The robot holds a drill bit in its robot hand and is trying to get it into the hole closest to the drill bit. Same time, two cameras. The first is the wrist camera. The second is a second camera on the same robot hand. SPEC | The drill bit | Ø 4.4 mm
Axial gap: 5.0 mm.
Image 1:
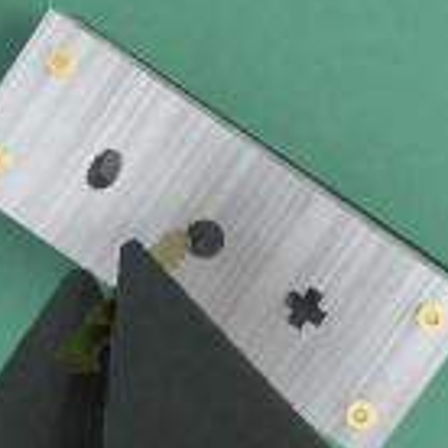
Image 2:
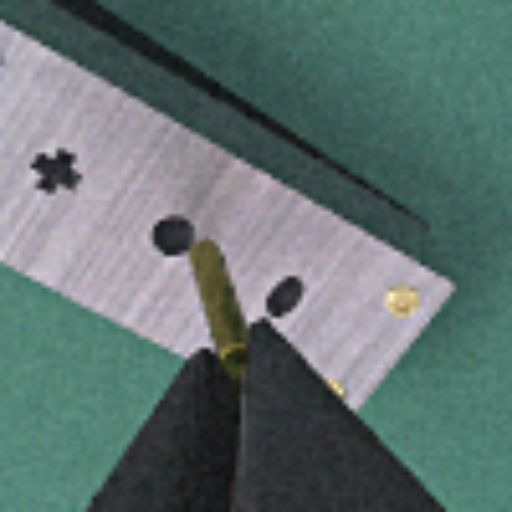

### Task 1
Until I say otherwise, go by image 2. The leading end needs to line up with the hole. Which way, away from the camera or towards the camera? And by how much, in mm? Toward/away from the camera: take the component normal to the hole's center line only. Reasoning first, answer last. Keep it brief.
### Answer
Leading end at (204, 253), hole at (173, 236)
Gap along the axis ≈ 5.0 mm
Pushed straight in, it lands at (202, 235)
Its miss has a component of 2.5 px away from the camera
Scale that way ≈ 6.86 px/mm
Offset = 2.5 / 6.86 = 0.4 mm
Answer: 0.4 mm towards
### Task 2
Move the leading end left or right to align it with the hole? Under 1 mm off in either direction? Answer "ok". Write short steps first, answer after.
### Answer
Leading end at (204, 253), hole at (173, 236)
Gap along the axis ≈ 5.0 mm
Pushed straight in, it lands at (202, 235)
Its miss has a component of 28.3 px right
Scale that way ≈ 7.67 px/mm
Offset = 28.3 / 7.67 = 3.7 mm
Answer: Left
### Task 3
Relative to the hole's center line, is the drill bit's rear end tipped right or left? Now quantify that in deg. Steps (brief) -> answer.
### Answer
Leading end at (204, 253)
20 mm back along its center line: (228, 327)
If it were straight, that would be at (215, 333)
The difference has a component of 13.1 px right
At about 8.81 px/mm, that's 13.1 / 8.81 = 1.5 mm
Its rear end leans asin(1.5 / 20) = 4° that way, so its leading end points left
Answer: 4° right
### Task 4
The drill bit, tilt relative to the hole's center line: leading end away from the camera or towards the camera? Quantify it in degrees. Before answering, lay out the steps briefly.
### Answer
If it were straight, the drill bit would be seen about 27° from end-on
It's seen about 26° from end-on
Its rear end leans 27 - 26 = 1° towards the camera, so its leading end points away from the camera
Answer: 1° away
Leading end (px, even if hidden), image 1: (176, 242)
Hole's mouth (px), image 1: (204, 239)
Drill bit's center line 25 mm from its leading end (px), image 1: (146, 278)
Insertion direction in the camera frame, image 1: [0.08, -0.09, 0.99]
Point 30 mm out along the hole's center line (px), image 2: (185, 357)
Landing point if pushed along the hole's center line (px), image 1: (179, 238)
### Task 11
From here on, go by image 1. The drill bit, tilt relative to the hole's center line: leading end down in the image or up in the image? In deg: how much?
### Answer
2° up
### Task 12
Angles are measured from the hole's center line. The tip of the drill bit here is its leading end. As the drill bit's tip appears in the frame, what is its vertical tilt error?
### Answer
Tip tilted up
